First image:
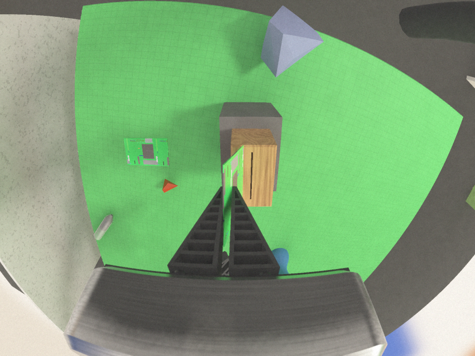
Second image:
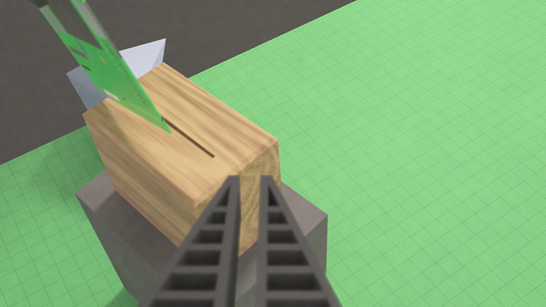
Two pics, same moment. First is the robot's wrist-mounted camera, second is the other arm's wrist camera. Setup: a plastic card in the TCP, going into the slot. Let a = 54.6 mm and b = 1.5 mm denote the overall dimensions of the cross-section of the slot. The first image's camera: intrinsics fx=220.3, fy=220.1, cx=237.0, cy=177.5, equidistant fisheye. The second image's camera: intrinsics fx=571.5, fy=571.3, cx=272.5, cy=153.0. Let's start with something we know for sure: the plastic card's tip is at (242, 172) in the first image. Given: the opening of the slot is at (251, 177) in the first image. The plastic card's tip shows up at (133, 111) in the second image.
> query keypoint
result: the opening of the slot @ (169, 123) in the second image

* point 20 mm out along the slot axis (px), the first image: (252, 187)
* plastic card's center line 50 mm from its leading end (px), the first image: (233, 189)
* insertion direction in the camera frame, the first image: [0.00, -0.49, 0.87]
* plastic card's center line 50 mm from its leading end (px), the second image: (61, 7)
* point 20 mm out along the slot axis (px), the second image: (159, 87)
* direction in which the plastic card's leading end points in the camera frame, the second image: [0.33, 0.66, 0.68]
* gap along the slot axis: 7.8 mm
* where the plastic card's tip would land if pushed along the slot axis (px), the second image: (138, 125)
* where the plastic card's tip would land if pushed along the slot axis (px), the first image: (242, 169)

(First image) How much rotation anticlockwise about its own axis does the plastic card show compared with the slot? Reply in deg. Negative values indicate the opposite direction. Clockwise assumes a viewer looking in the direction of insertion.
0

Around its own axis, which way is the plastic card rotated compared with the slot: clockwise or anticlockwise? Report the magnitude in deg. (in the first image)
0°

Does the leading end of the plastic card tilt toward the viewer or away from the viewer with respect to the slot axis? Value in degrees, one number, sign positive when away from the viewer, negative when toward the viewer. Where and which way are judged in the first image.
14

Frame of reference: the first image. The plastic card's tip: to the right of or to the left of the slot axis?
left

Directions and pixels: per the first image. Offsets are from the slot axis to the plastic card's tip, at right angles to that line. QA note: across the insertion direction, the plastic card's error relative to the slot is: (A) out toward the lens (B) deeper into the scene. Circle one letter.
A

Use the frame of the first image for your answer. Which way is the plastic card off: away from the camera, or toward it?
toward
